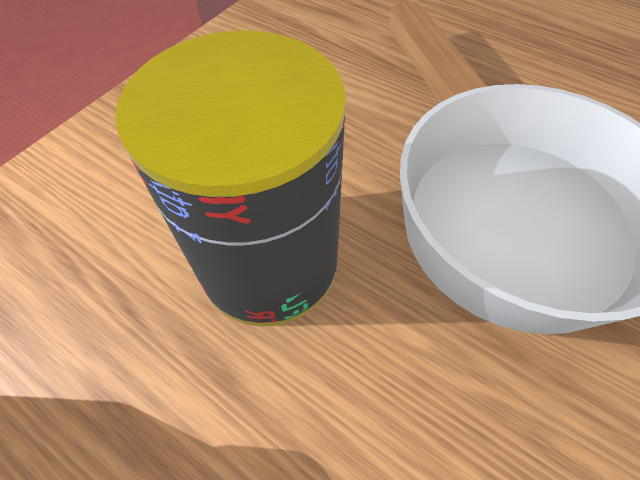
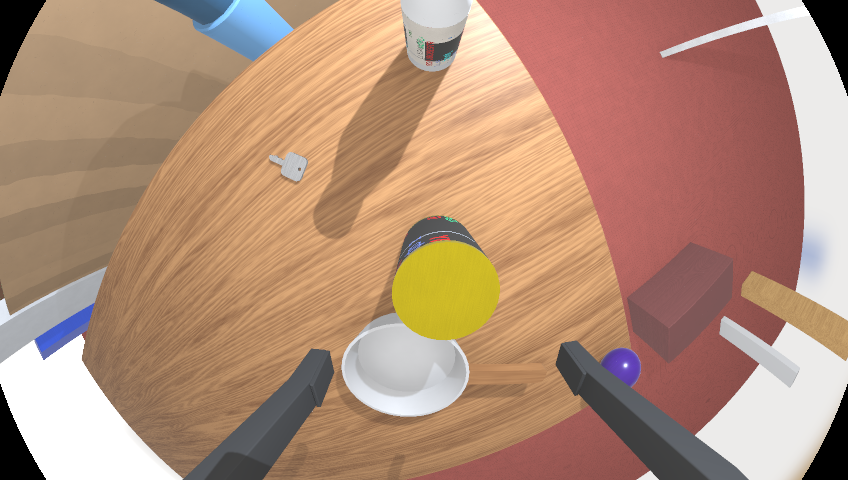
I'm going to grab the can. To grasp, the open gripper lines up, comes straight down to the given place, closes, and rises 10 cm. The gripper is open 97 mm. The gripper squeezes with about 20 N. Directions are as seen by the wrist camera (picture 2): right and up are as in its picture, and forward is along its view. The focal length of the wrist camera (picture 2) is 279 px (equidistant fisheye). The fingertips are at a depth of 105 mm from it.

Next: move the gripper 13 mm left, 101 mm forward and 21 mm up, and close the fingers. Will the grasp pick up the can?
No

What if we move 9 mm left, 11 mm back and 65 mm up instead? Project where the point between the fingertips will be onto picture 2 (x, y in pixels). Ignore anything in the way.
[428, 195]

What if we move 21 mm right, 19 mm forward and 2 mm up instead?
[488, 341]

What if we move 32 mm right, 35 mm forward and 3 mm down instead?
[501, 339]

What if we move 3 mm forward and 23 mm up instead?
[449, 309]

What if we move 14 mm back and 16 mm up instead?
[453, 341]

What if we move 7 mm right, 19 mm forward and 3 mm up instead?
[460, 339]

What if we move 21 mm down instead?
[447, 405]

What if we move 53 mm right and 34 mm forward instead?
[537, 331]
